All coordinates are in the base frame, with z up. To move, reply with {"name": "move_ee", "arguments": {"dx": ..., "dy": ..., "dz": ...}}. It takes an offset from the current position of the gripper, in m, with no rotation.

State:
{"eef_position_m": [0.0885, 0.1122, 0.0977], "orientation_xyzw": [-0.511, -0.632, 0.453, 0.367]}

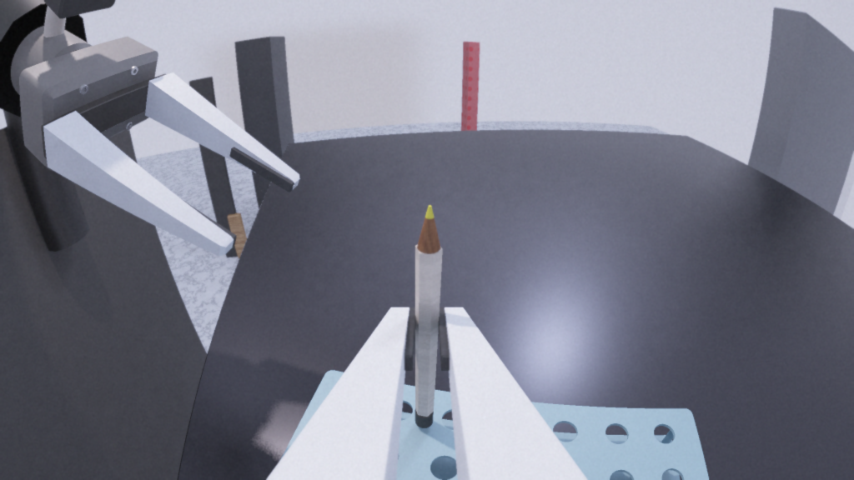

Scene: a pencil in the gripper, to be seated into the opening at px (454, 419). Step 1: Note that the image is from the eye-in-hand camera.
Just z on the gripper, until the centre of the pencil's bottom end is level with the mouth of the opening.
{"name": "move_ee", "arguments": {"dx": 0.0000, "dy": 0.0000, "dz": -0.0021}}
